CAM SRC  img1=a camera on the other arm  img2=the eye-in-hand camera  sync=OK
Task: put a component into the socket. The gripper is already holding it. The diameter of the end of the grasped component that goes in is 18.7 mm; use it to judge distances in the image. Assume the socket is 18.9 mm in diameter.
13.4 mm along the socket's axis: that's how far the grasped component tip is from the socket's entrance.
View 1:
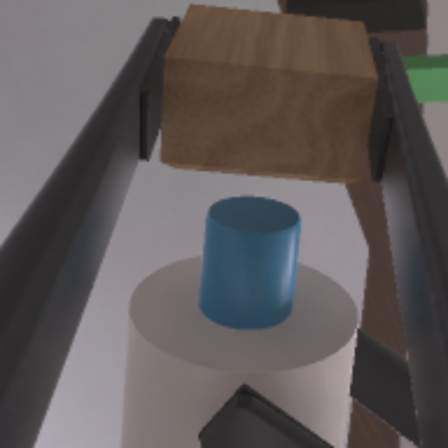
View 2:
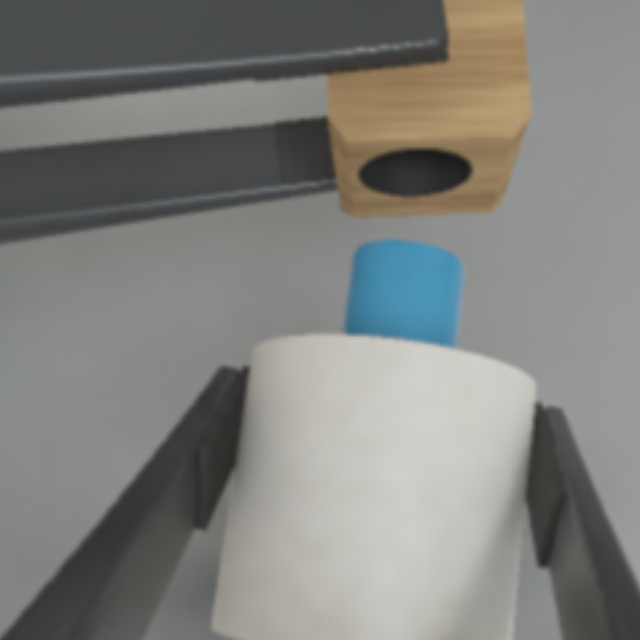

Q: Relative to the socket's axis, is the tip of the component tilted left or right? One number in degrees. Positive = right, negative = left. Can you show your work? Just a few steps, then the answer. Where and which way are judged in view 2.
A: Tip at (409, 259)
50 mm back along its center line: (371, 566)
If it were straight, that would be at (427, 567)
The difference has a component of 55.1 px left
At about 6.43 px/mm, that's 55.1 / 6.43 = 8.6 mm
Its rear end leans asin(8.6 / 50) = 10° that way, so its tip points right
=> +10

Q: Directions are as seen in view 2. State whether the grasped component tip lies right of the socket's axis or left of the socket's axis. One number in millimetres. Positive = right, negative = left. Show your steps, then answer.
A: Tip at (409, 259), socket at (415, 174)
Gap along the axis ≈ 13.4 mm
Pushed straight in, it lands at (404, 183)
Its miss has a component of 11.5 px left
Scale that way ≈ 6.06 px/mm
Offset = 11.5 / 6.06 = 1.9 mm
=> -1.9

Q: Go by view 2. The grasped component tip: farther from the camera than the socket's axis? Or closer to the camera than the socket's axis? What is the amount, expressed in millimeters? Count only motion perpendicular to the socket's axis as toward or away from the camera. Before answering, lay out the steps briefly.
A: View 2: tip at (409, 259), socket at (415, 174)
View 1: tip at (254, 213), socket at (279, 149)
Let g be the gap along the axis, d the offset away from view 2's camera, and s the offset to the right in view 2
s ≈ -1.9 mm
In view 2 it looks 13.6 mm out along the axis: 0.91 g + 0.41 d = 13.6
In view 1 it looks -3.4 mm across the axis (right is positive): -1.0 d + 0.03 s = -3.4
Solving: g = 13.4 mm, d = 3.3 mm
=> farther, 3.3 mm
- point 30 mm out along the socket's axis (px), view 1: (265, 280)
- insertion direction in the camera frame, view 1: [0.12, -0.93, -0.36]
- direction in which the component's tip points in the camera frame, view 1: [0.11, -0.98, -0.19]
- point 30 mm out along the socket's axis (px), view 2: (426, 353)
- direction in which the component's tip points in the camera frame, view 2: [0.11, -0.98, 0.16]
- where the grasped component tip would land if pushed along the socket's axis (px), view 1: (260, 152)

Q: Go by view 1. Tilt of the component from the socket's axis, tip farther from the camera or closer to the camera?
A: farther

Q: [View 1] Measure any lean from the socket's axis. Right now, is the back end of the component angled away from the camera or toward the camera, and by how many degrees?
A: Toward the camera, 10 degrees
